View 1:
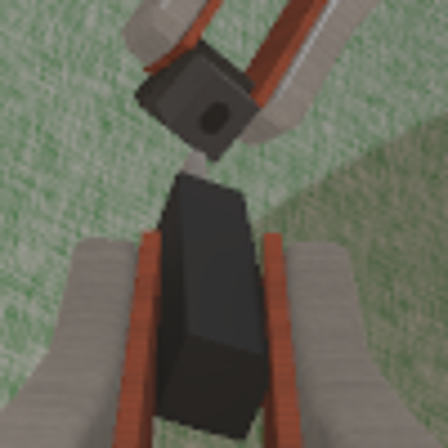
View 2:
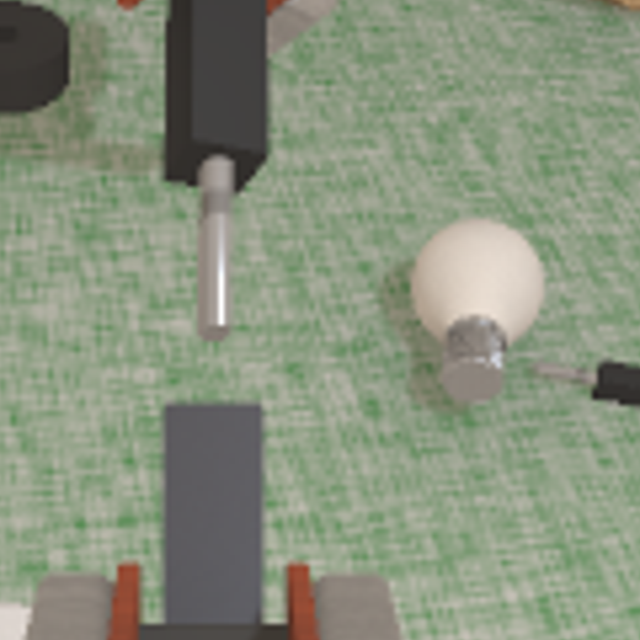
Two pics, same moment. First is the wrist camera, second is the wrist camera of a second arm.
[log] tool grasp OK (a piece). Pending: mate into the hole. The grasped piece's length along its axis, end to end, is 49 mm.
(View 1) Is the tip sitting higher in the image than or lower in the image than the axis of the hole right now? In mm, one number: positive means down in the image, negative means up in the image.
3.6
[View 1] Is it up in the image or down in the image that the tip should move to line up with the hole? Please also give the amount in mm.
Up, 3.6 mm
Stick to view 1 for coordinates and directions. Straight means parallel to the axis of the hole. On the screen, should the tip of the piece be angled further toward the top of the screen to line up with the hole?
No
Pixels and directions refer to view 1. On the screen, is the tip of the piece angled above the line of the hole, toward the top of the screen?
Yes
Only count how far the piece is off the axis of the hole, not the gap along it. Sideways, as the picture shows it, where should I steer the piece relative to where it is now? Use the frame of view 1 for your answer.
Further right
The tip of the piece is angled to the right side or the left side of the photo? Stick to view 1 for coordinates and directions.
It is angled to the right side.
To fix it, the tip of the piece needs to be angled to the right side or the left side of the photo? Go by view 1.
It needs to be angled to the left side.
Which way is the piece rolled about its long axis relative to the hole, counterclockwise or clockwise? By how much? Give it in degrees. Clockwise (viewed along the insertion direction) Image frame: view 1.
Can't tell exactly from this view: somewhere between 13° counterclockwise and 46° counterclockwise. A closer look or another angle would help.
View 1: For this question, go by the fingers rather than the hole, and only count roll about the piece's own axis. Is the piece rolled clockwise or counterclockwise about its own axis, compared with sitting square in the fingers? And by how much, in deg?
Can't tell exactly from this view: probably between 47° clockwise and 14° clockwise. I'd look again from closer, or from another side.
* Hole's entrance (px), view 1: (214, 118)
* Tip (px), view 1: (193, 166)
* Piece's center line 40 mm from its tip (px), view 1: (210, 333)
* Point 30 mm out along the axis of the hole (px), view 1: (260, 181)
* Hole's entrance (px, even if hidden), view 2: (213, 415)
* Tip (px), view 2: (215, 333)
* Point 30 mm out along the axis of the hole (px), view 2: (213, 39)
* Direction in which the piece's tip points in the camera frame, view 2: [0.00, 0.88, -0.48]
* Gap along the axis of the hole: 7.5 mm
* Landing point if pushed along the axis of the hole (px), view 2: (215, 430)
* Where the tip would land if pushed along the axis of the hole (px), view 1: (185, 151)
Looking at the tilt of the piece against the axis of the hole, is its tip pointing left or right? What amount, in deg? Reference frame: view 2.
0°
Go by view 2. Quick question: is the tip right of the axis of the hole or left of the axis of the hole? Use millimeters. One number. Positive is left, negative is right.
-0.2
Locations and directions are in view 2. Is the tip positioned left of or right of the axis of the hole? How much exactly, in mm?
Right, 0.2 mm
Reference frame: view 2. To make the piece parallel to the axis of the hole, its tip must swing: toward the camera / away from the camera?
Away
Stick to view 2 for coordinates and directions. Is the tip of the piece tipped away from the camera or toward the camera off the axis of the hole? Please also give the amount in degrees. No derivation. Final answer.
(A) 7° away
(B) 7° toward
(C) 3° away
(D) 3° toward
B
